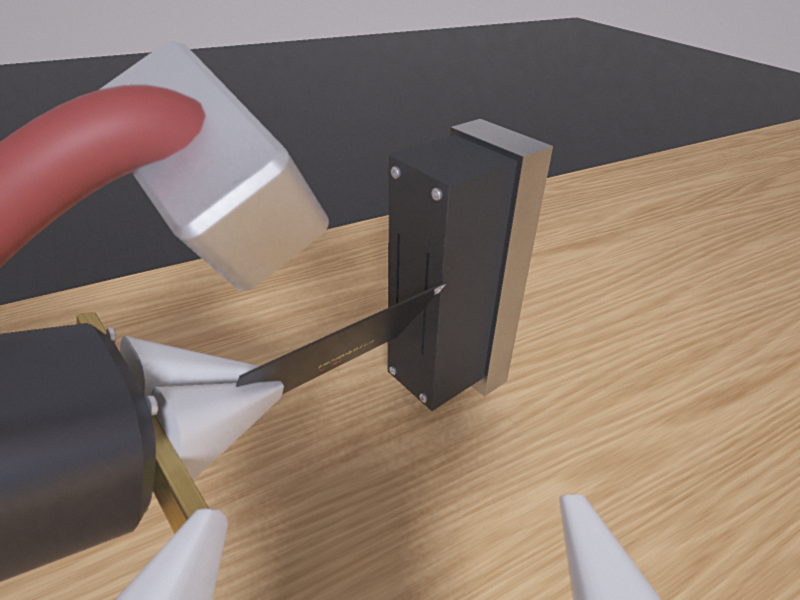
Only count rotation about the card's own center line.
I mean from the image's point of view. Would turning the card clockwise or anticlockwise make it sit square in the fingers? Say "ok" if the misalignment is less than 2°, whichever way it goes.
Anticlockwise
